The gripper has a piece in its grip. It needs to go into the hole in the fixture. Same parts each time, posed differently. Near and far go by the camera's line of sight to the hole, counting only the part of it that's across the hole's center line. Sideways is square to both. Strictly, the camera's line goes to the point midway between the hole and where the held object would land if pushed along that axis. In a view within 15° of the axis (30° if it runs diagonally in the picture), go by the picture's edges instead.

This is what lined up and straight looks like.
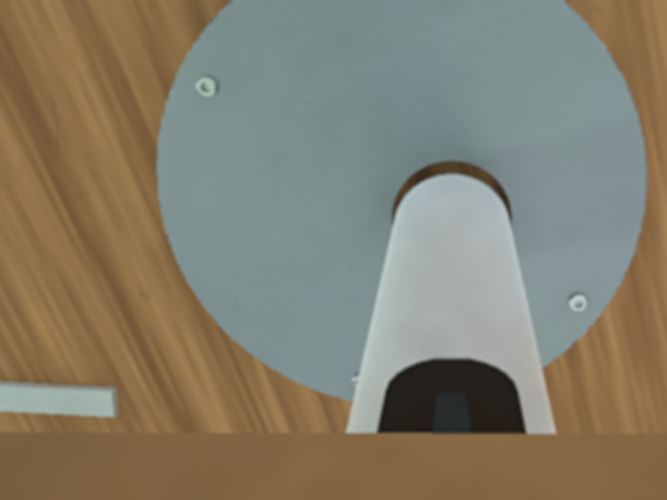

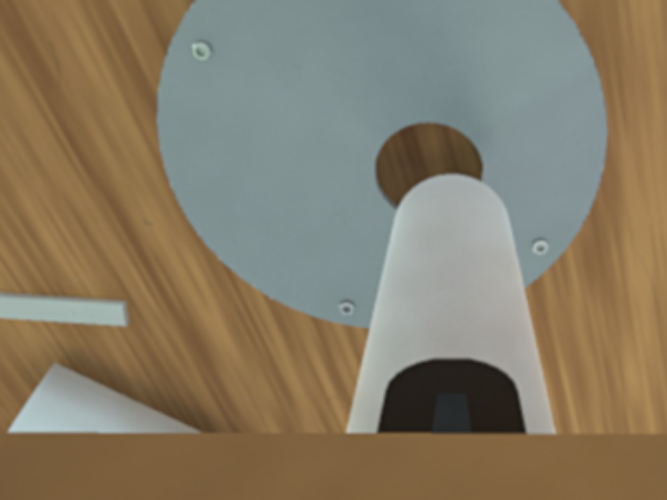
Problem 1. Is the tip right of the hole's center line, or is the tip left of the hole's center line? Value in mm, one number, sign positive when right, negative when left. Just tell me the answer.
6.1

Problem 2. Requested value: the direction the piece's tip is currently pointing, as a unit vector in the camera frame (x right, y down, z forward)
[0.00, -0.33, 0.95]

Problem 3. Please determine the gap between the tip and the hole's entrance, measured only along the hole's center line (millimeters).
30.2

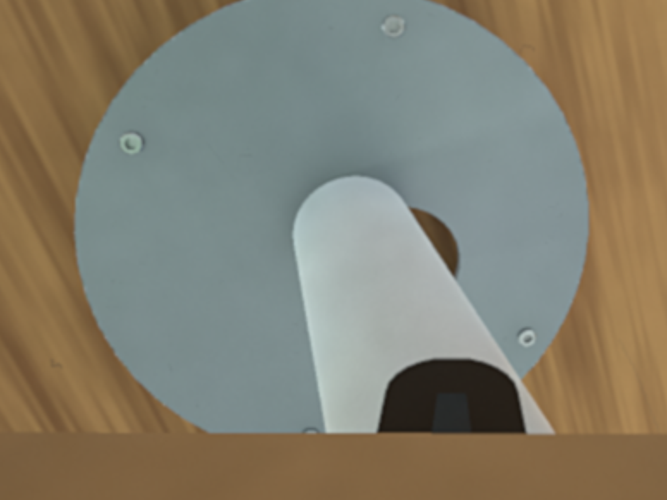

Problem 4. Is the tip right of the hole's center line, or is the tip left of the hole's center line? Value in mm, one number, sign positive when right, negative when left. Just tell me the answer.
-9.3

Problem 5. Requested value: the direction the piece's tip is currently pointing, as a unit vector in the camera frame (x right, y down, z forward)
[-0.26, -0.32, 0.91]

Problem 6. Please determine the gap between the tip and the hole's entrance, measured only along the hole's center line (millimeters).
1.8

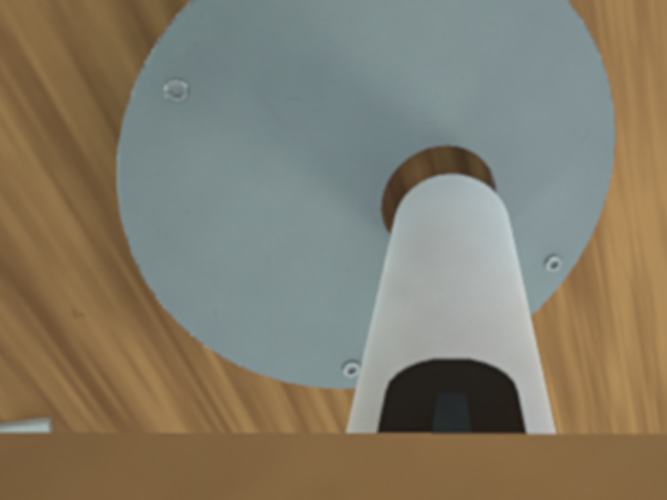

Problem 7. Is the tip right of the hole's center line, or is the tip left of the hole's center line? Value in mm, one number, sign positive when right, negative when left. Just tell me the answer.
-1.5

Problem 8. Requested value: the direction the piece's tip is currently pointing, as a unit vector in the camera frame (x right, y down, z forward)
[0.00, -0.33, 0.95]

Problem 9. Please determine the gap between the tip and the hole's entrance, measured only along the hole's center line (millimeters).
10.2

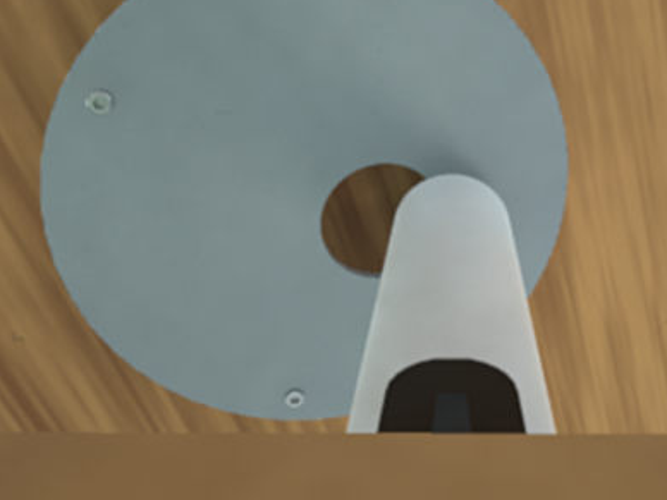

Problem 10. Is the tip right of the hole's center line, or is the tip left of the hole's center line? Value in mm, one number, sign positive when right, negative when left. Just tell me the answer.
13.5

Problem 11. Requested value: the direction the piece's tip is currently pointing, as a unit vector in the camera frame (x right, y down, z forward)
[0.00, -0.33, 0.95]

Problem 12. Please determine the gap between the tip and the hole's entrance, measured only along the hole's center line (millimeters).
6.7

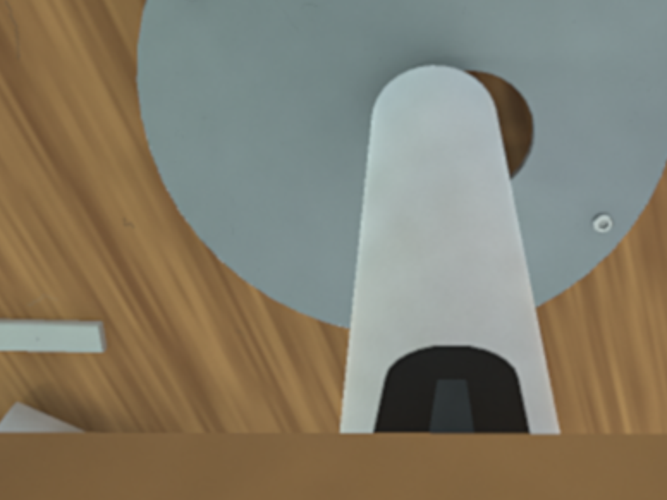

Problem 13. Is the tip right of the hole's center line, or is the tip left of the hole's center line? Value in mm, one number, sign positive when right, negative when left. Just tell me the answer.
-7.4

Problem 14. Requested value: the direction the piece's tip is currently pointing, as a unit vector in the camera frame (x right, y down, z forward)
[-0.04, -0.58, 0.81]

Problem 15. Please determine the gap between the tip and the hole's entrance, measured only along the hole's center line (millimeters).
2.6

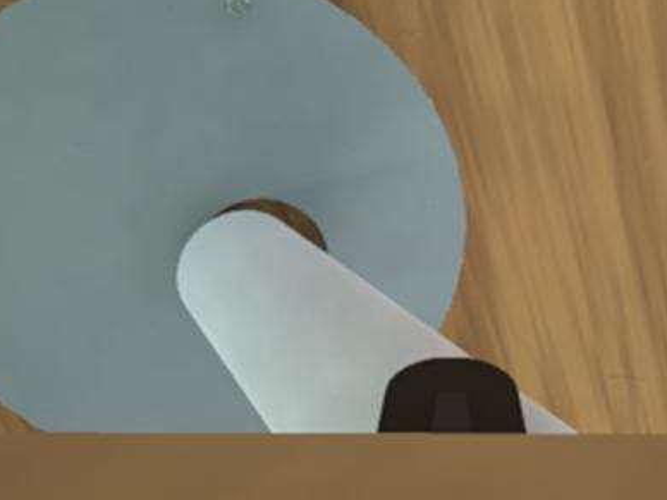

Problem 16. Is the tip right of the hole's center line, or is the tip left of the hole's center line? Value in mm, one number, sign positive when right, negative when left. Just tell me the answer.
-4.1

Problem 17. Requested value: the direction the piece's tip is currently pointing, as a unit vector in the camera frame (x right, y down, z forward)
[-0.53, -0.23, 0.81]

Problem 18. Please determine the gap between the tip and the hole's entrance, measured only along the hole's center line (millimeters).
5.2

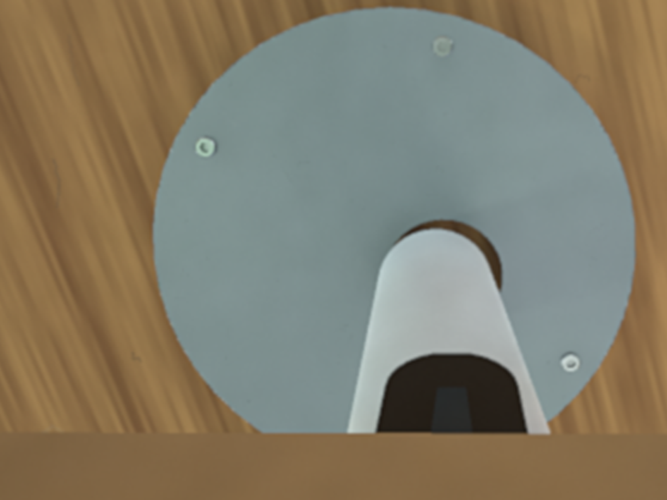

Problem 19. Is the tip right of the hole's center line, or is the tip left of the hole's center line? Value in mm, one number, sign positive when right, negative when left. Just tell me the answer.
-2.0

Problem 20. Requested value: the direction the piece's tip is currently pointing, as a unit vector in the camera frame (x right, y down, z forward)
[-0.05, -0.18, 0.98]

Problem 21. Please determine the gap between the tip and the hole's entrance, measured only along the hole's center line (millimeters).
5.9
